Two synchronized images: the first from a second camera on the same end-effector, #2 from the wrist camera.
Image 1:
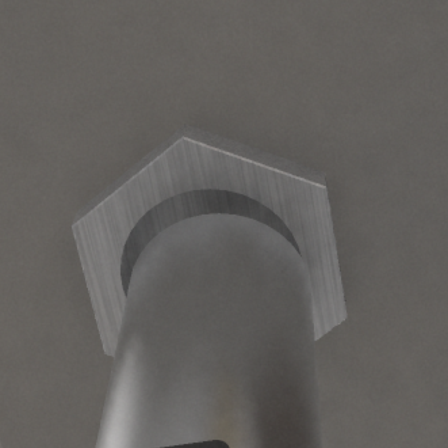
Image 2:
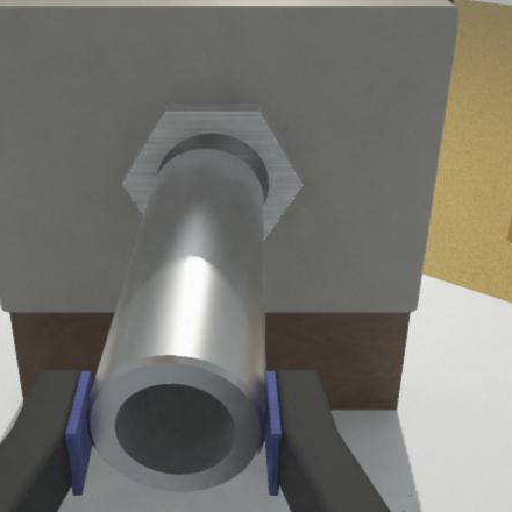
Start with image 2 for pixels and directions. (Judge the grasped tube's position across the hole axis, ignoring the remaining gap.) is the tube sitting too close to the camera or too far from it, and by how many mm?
too far from the camera, 2.0 mm
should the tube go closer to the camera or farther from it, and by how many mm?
closer to the camera, 2.0 mm
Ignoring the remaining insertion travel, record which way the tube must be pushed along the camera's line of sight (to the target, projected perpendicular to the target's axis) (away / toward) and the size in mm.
Toward, 2.0 mm
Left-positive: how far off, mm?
1.7 mm
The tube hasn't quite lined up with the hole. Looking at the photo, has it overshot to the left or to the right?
It has overshot to the left.
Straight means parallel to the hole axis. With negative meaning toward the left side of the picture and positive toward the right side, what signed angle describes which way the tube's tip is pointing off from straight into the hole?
+3°
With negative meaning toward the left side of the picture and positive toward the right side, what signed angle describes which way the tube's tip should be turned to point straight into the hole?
-3°
